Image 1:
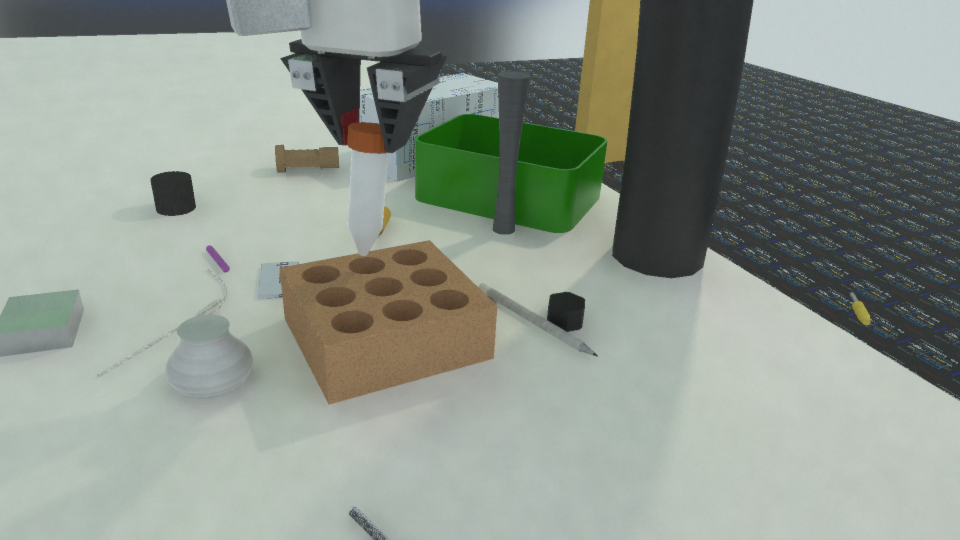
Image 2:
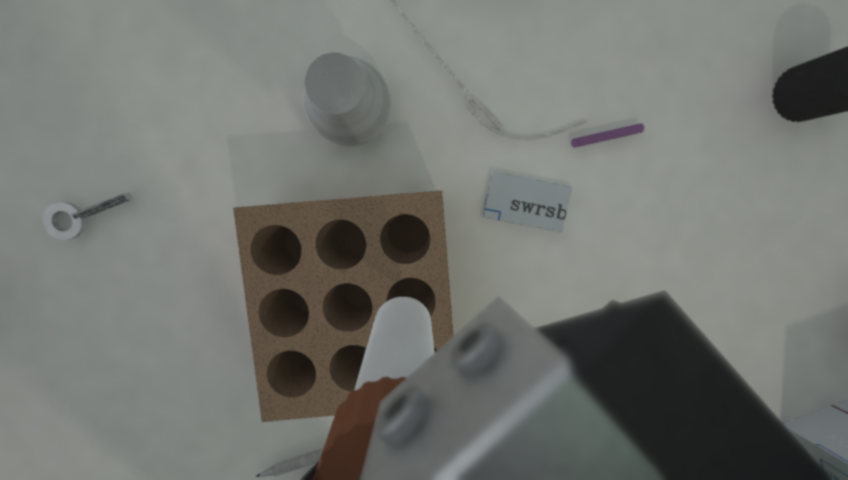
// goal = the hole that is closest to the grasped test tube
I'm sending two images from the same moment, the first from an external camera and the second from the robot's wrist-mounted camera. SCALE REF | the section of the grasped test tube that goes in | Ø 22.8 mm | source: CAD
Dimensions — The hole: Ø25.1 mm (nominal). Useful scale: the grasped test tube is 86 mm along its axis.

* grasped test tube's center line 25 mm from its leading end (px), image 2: x=402, y=328
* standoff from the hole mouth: 10.3 mm
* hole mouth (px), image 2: x=410, y=302
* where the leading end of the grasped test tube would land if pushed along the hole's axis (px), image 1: x=363, y=267
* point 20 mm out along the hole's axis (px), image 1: x=365, y=239
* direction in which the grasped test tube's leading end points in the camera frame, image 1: [-0.13, 0.90, 0.42]
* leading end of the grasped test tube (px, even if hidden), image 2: x=404, y=302

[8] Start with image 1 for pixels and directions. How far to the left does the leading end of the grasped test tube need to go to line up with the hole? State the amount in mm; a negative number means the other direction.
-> -2.1

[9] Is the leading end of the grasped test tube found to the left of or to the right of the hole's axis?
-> left
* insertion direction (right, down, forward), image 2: [-0.02, -0.08, 1.00]
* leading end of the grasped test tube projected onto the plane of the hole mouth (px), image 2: x=405, y=296
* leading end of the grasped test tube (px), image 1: x=363, y=254
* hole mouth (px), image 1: x=366, y=265

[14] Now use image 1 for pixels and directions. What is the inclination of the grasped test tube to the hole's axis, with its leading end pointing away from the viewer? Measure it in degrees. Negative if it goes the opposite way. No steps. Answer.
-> -2

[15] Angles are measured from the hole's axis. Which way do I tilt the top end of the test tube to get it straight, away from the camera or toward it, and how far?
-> Toward the camera, 2 degrees
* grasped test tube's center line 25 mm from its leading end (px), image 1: x=365, y=219

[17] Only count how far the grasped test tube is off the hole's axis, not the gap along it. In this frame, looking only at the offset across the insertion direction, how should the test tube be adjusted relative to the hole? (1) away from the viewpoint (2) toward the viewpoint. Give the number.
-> 1
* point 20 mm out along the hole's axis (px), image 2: x=409, y=315

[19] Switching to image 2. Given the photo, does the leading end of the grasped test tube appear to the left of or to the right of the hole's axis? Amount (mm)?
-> 2.9 mm left

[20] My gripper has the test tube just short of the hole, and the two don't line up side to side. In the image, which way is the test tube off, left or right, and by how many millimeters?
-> Left, 2.9 mm
